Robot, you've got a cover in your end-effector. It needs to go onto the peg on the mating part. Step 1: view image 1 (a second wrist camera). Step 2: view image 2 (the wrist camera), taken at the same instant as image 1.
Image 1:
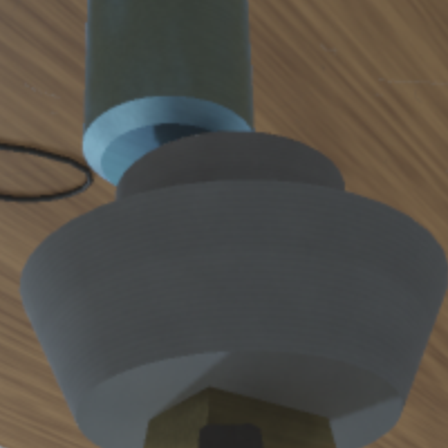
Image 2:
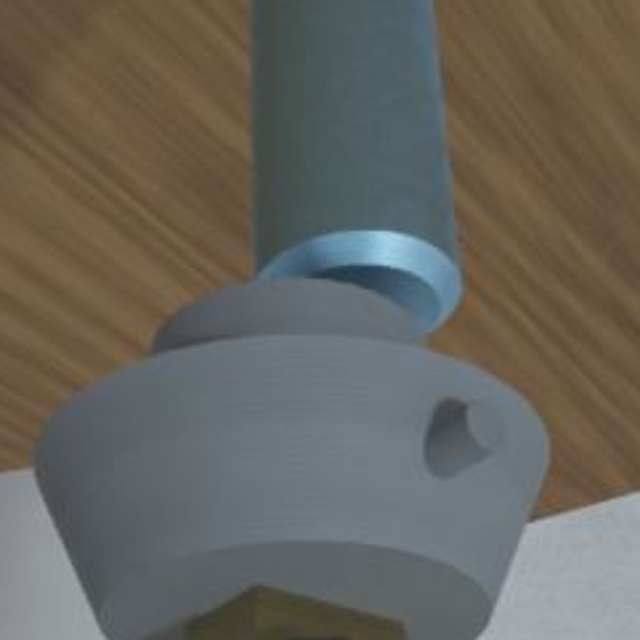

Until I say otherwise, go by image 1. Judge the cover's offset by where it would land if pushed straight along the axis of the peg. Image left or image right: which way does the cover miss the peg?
Image right
